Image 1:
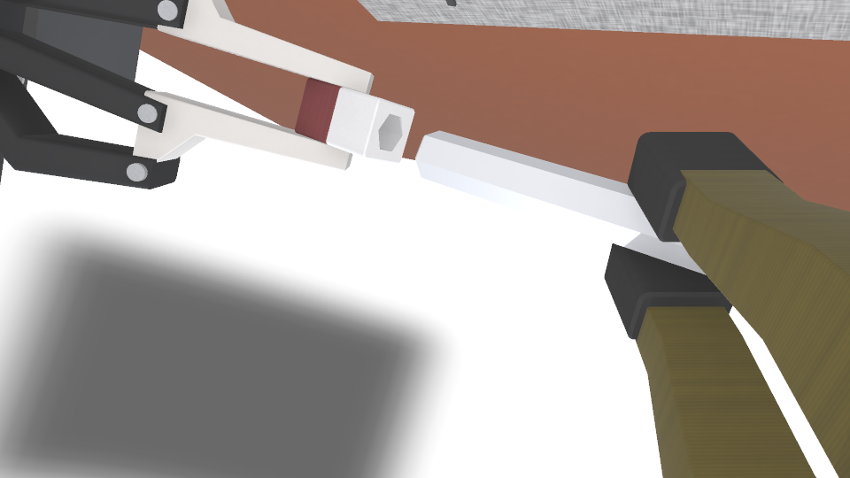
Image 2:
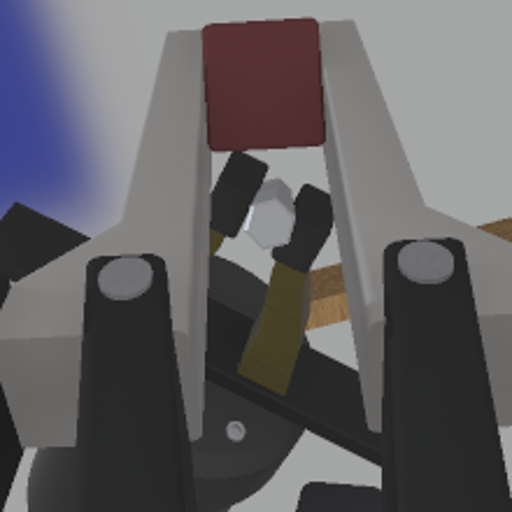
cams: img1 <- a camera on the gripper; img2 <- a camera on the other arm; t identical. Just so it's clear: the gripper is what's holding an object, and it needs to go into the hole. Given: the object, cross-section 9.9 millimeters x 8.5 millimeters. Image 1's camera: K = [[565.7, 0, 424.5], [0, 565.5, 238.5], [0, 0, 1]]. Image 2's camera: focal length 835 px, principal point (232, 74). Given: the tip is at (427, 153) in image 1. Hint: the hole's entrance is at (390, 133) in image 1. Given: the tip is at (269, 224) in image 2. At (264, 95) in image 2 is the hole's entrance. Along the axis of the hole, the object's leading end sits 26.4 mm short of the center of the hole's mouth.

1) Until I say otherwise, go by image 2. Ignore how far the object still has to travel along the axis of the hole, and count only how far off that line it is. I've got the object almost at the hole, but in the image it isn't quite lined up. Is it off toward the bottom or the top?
bottom
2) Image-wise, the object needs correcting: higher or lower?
Higher
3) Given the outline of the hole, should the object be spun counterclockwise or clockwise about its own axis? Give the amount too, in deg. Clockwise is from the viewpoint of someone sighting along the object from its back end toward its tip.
19 degrees clockwise
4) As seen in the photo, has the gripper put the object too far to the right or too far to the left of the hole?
It has put it too far to the right.
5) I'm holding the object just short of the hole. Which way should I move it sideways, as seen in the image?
Left.
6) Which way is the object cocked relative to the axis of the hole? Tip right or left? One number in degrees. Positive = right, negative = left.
-1
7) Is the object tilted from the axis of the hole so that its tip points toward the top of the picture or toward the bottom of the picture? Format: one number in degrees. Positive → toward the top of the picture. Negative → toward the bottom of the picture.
0
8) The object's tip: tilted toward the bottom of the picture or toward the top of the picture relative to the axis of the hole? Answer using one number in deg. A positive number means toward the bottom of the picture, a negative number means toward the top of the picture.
0
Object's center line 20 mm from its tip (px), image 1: (518, 181)
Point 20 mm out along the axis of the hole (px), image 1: (456, 154)
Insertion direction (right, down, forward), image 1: [-0.80, -0.35, 0.49]
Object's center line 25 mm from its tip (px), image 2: (271, 212)
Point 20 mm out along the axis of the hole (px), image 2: (264, 101)
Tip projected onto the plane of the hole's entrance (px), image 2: (270, 241)
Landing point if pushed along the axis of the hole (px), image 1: (331, 120)
